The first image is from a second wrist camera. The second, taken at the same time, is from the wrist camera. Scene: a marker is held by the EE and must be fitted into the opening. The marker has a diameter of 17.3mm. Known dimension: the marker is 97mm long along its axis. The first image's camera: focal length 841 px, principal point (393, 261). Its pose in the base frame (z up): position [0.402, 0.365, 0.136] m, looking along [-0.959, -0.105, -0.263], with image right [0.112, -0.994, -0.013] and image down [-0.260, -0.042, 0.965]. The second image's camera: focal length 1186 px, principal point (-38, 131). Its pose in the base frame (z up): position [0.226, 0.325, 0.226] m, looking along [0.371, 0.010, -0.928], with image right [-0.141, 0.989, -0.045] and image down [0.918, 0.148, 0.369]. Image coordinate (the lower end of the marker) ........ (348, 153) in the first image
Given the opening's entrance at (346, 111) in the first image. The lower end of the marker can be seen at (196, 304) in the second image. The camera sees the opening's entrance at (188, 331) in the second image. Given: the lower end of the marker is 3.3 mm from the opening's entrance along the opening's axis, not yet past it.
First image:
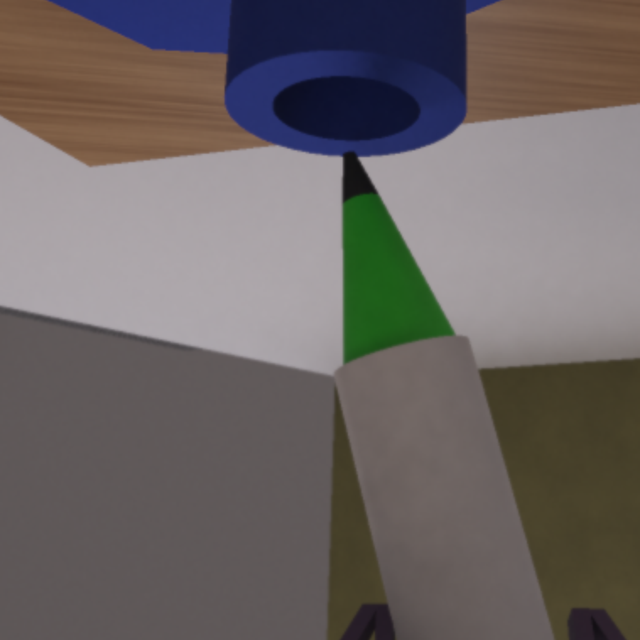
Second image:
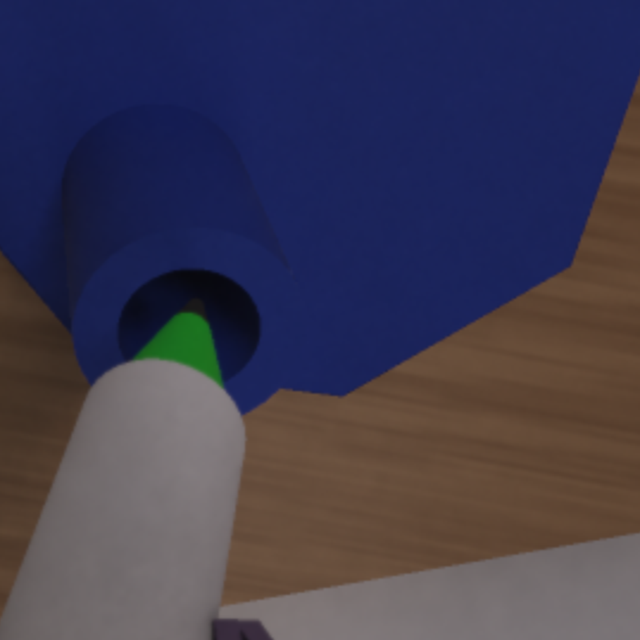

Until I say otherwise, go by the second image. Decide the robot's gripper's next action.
Swing the marker's back end 14.4° right and 4.4° away from the camera, pivoting on its leading end. Move the marker 2 mm left and 6 mm away from the camera. Then slide it straight in.
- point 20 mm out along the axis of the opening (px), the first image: (341, 263)
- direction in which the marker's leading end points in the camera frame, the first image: [-0.25, -0.93, 0.26]
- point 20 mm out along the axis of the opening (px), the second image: (211, 422)
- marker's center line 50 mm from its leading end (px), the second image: (124, 572)
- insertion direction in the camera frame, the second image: [0.05, -0.37, 0.93]
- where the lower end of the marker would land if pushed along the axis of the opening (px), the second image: (192, 291)
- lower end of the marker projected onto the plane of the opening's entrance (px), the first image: (349, 130)
